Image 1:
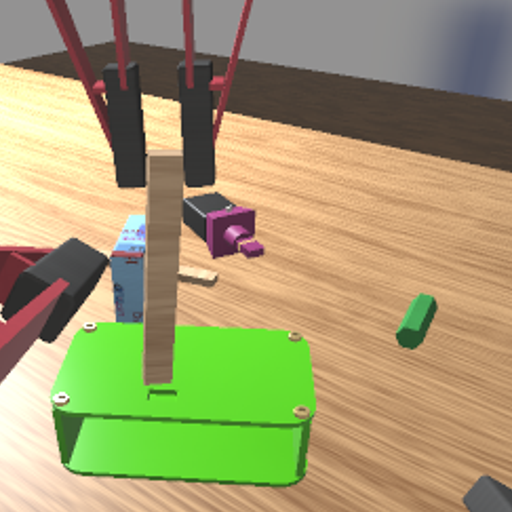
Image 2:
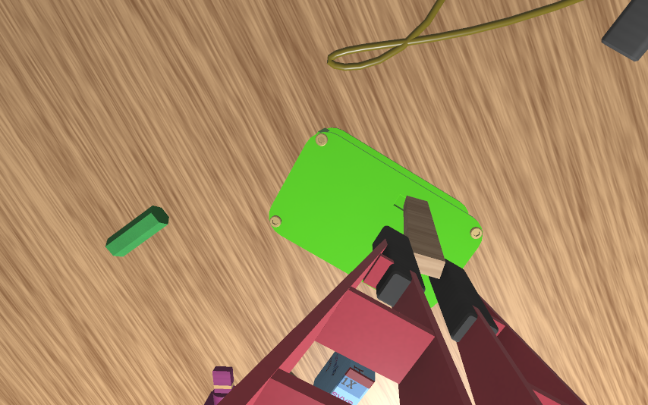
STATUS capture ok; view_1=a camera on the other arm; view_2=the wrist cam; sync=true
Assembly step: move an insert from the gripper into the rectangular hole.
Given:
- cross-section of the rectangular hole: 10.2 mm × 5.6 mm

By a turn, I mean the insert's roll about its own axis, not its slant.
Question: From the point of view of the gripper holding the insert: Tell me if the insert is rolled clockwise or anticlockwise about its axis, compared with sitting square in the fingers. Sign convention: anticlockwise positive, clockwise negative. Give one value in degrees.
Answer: 16
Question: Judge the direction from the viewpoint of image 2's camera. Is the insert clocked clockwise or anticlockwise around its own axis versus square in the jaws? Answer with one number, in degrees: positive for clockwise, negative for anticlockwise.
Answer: -16
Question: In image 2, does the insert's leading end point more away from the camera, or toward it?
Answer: Away
